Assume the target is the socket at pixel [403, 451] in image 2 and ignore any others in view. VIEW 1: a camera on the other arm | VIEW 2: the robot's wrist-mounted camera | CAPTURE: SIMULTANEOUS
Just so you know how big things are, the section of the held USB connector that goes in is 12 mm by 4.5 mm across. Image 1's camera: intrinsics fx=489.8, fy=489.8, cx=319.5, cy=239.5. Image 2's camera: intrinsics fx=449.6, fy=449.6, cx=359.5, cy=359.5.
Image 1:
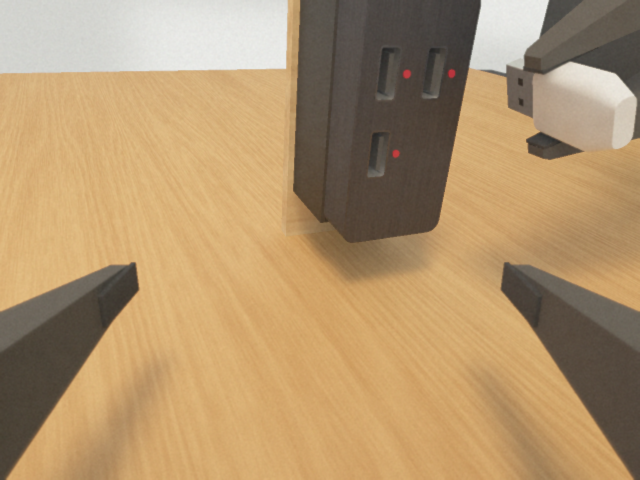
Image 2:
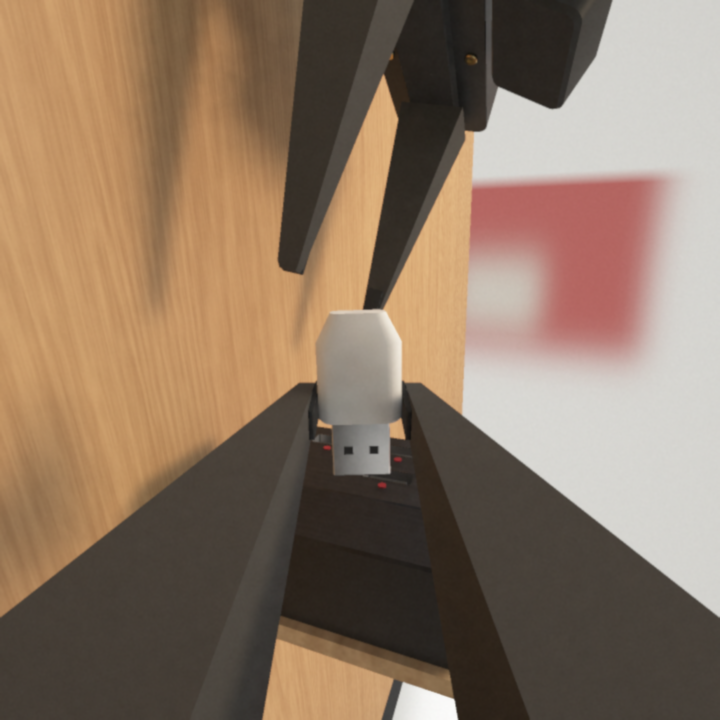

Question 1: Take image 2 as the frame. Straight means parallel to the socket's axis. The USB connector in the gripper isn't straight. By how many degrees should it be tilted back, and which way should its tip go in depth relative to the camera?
3°, tip away from the camera
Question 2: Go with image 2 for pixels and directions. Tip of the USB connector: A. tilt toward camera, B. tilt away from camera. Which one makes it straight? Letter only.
B
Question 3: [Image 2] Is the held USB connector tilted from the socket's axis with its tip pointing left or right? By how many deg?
right, 1°
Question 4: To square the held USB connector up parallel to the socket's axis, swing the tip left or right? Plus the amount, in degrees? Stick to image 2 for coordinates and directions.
left, 1°
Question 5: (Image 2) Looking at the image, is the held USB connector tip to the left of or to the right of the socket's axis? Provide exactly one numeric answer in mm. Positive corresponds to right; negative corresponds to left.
-10.1
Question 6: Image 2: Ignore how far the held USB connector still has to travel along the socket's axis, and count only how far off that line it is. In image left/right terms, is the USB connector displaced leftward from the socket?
Yes
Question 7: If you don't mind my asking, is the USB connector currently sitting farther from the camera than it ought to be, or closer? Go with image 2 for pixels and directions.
closer
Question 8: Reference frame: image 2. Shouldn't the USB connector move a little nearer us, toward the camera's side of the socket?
No
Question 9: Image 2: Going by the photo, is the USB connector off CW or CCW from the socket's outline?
It's off 21° CCW.
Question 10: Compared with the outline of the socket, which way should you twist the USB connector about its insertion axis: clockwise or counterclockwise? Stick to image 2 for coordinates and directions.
Twist it clockwise.
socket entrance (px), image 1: (388, 74)
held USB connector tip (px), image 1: (513, 83)
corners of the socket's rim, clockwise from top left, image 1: (382, 47), (400, 47), (393, 99), (376, 99)
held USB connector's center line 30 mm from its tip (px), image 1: (607, 117)
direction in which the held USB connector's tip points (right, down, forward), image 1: [-0.34, -0.49, 0.80]
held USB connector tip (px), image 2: (361, 470)
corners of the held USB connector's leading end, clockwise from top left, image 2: (334, 466), (389, 464), (390, 474), (333, 476)
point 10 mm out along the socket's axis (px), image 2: (403, 419)
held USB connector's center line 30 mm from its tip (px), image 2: (358, 333)
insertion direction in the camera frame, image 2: [0.01, 0.96, 0.27]
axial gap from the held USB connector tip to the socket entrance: 10.7 mm
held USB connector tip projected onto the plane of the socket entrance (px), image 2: (362, 513)
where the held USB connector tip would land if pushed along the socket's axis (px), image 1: (486, 75)
